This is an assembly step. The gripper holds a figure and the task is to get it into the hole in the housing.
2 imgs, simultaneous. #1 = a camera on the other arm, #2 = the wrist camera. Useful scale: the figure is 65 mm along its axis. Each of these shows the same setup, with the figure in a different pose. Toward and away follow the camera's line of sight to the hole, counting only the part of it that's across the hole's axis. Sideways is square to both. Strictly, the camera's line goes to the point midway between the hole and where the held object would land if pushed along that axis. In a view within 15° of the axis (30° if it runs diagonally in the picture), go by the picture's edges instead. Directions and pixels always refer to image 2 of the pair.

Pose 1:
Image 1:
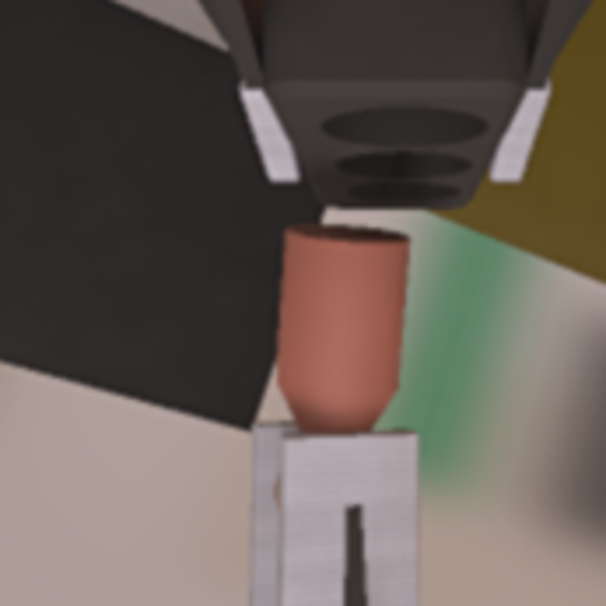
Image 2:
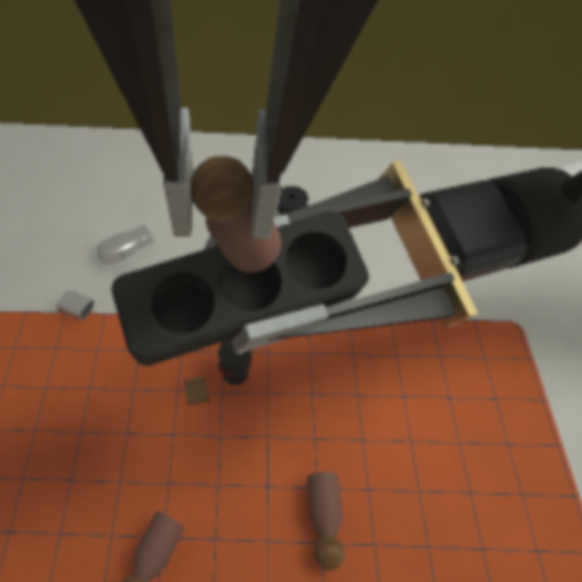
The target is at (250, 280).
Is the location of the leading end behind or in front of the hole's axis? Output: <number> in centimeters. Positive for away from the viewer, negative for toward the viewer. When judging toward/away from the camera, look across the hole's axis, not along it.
1.14
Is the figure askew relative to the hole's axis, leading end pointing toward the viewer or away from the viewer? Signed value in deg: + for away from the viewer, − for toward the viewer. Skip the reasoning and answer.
3

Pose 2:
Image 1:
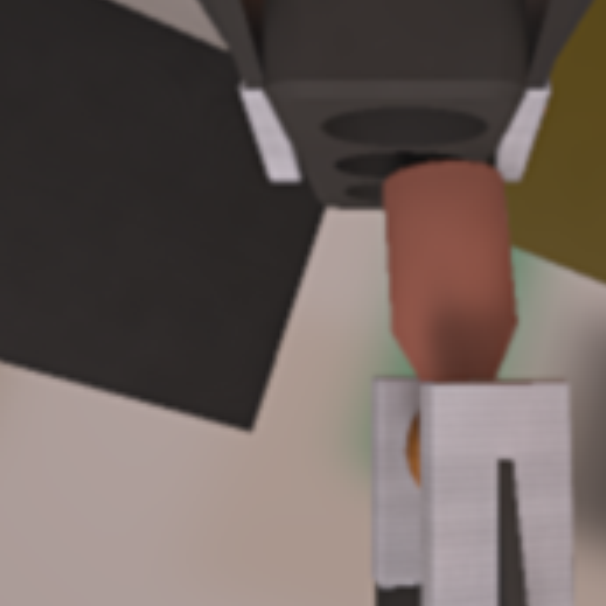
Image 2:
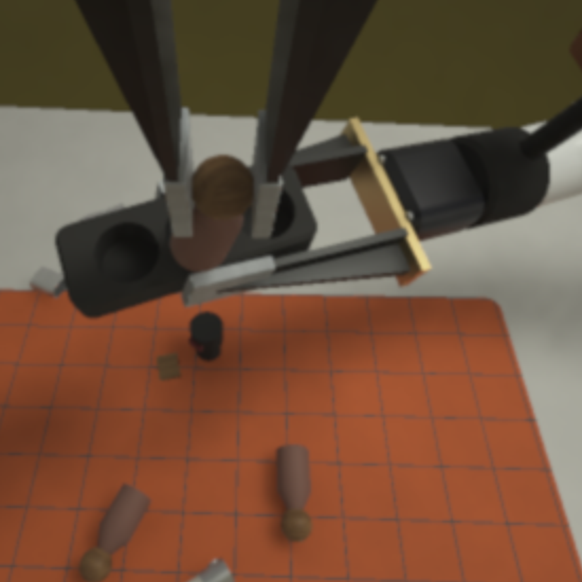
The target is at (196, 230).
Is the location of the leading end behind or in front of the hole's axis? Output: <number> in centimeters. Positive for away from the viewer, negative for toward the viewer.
-0.83
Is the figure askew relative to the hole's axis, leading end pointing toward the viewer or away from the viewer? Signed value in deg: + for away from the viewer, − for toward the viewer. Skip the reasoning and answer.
1
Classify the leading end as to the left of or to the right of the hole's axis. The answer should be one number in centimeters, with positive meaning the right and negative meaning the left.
0.05

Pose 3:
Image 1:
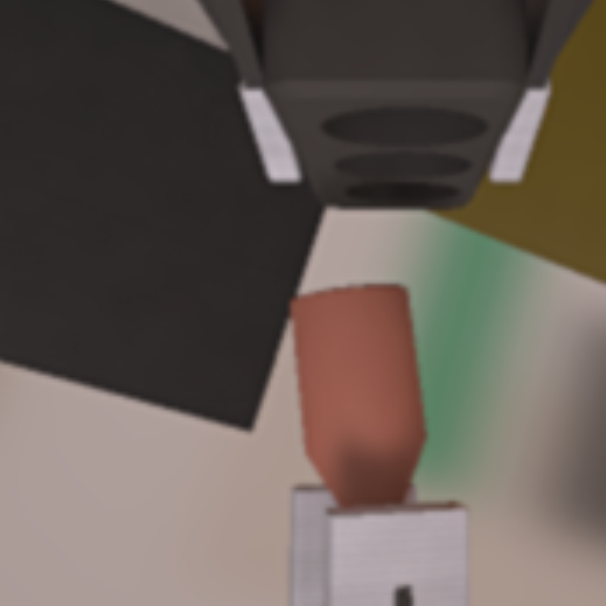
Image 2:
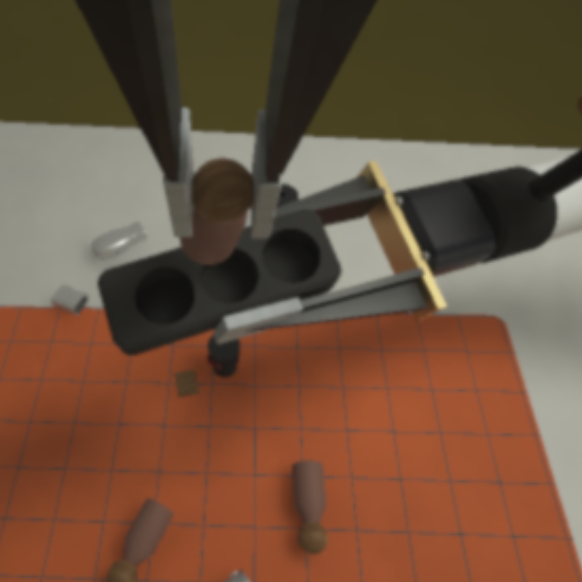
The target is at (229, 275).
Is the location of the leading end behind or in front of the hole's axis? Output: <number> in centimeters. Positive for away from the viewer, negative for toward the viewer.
0.86
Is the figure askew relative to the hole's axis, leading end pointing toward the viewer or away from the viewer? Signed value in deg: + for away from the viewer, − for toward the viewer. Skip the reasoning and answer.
5
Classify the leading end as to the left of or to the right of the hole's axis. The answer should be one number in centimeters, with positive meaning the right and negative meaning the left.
-0.99

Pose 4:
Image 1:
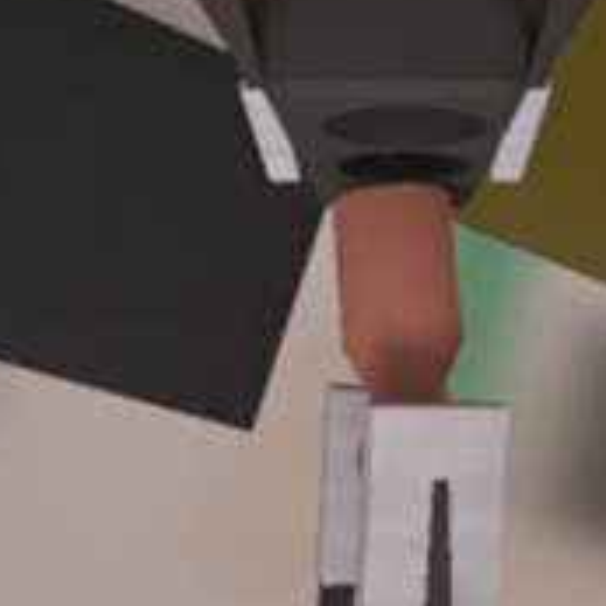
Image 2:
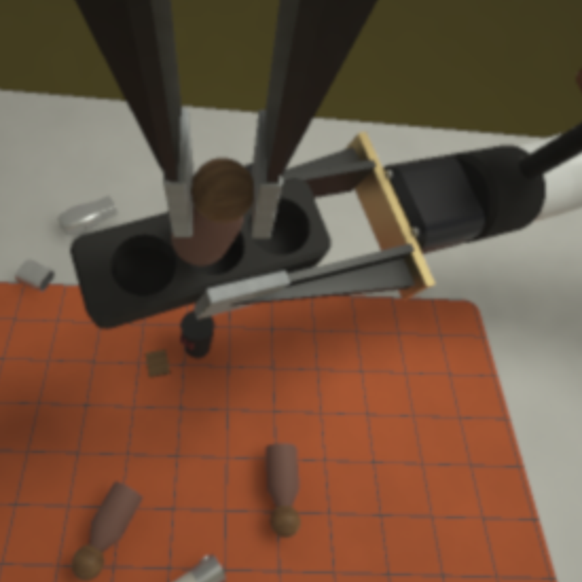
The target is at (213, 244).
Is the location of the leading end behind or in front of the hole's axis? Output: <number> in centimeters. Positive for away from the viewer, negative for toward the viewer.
0.00
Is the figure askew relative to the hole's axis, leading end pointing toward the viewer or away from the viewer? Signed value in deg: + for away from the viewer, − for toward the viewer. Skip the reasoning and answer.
2
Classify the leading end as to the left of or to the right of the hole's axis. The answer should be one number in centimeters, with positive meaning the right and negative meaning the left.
-0.62

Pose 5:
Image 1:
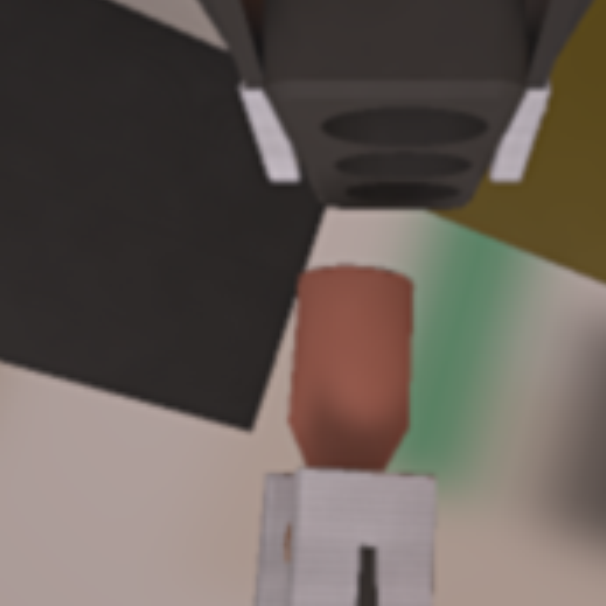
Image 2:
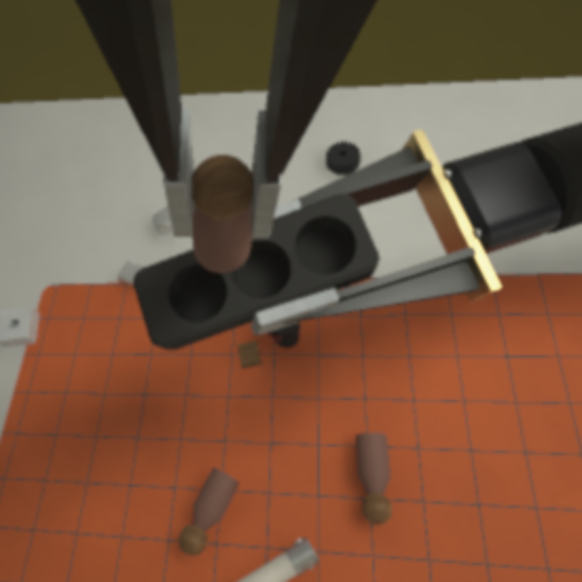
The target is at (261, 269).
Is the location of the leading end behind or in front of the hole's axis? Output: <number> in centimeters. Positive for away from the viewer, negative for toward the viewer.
1.11
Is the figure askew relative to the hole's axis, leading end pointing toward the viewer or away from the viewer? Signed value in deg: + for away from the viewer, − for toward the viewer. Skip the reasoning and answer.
-1
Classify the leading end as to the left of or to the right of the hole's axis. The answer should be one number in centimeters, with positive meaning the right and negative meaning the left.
-1.15
